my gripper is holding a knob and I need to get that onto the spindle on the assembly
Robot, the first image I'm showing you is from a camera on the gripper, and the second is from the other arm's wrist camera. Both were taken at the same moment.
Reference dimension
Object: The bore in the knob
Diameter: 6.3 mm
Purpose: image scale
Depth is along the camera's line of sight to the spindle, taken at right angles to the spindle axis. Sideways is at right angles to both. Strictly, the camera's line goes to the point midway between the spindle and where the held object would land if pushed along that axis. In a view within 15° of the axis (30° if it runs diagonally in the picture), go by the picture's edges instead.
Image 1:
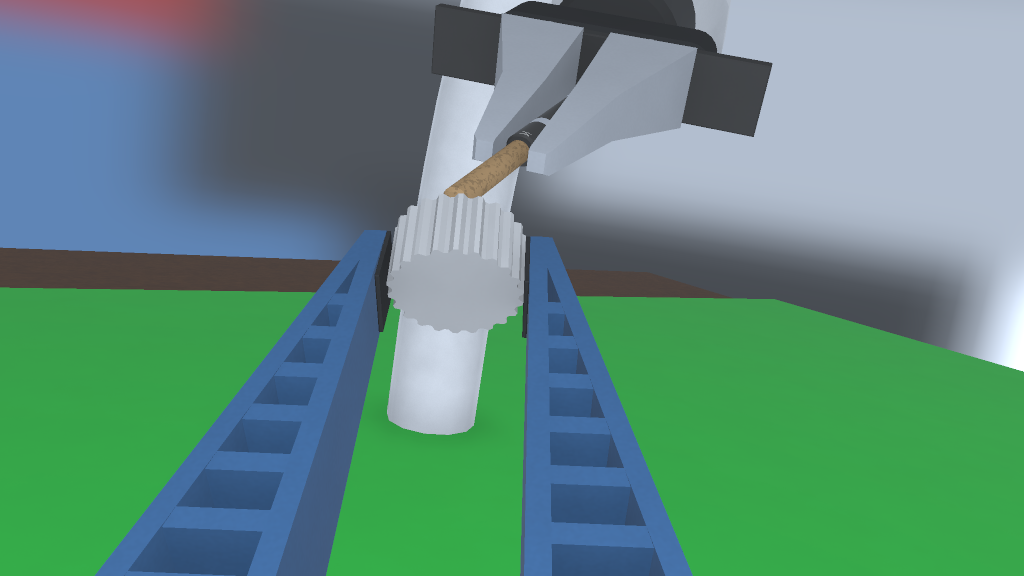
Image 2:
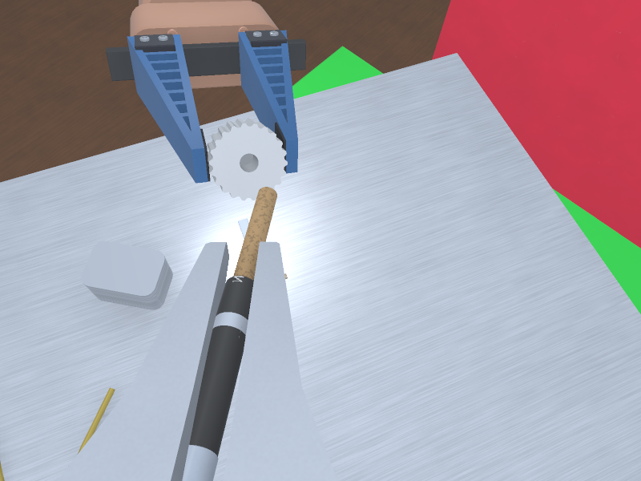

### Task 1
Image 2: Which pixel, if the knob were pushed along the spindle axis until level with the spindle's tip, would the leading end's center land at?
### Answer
(239, 191)
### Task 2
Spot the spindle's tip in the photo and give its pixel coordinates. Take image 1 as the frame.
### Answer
(453, 201)
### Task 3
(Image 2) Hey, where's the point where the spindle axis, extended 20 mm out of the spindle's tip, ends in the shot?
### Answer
(278, 155)
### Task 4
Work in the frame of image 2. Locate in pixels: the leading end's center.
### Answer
(249, 162)
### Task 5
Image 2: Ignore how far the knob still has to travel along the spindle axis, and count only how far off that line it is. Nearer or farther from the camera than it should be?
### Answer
farther
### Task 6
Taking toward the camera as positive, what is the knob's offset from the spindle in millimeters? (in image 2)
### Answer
-3.1 mm
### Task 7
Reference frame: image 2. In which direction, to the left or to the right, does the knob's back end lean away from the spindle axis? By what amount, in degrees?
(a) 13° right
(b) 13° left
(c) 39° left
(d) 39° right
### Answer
b
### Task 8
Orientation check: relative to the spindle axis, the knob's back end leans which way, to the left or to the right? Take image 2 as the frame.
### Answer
left
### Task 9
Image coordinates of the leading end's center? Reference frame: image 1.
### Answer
(460, 239)
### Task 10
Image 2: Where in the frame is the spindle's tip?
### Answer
(268, 192)
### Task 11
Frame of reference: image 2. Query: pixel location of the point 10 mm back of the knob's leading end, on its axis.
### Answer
(244, 157)
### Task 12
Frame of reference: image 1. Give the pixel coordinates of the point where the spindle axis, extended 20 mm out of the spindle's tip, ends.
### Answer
(408, 235)
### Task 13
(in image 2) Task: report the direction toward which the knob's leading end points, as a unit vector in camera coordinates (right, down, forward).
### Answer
[0.28, 0.34, -0.90]
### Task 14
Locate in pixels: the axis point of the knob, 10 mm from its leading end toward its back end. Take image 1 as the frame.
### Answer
(456, 278)
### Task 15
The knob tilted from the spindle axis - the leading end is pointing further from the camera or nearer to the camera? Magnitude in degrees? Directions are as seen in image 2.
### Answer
nearer, 30°
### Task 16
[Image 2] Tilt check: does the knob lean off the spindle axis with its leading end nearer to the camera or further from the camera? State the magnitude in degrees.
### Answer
nearer, 30°
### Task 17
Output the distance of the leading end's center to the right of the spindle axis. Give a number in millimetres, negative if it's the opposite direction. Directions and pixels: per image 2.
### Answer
-8.5
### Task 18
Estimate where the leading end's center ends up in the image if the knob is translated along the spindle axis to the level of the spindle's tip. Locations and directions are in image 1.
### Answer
(491, 212)
